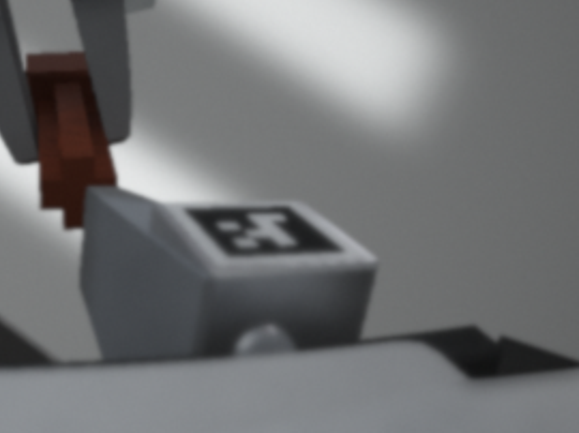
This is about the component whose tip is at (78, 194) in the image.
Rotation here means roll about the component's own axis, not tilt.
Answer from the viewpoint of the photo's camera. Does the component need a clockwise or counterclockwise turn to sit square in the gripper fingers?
counterclockwise

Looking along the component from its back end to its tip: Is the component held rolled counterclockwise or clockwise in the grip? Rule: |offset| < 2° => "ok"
counterclockwise

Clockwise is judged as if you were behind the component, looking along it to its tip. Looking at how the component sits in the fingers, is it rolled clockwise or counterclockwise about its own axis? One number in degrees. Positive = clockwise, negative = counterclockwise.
-12

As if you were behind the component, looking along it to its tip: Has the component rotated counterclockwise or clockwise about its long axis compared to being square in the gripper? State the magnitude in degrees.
12° counterclockwise
